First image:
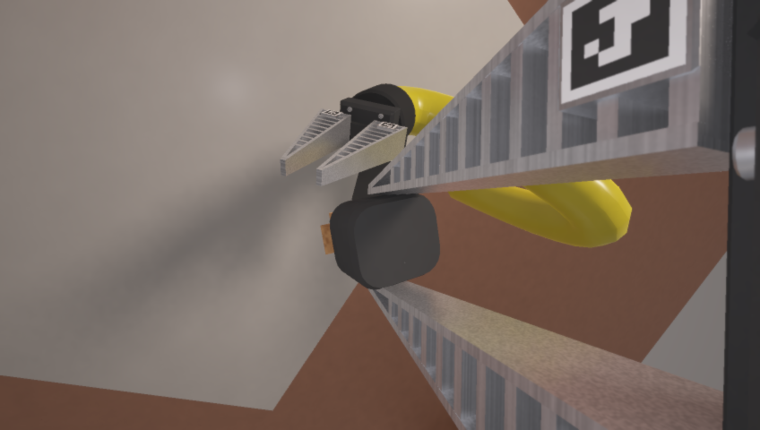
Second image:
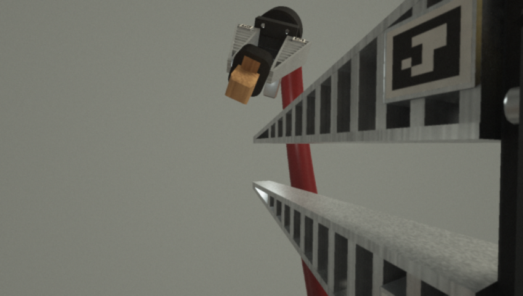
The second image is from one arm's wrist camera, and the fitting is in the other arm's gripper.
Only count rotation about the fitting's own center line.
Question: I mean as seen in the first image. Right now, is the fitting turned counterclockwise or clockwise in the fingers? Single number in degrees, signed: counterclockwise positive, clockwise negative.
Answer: 12
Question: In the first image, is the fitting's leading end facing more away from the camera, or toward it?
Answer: Away
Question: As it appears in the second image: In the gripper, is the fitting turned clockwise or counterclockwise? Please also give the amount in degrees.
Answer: Clockwise, 12 degrees
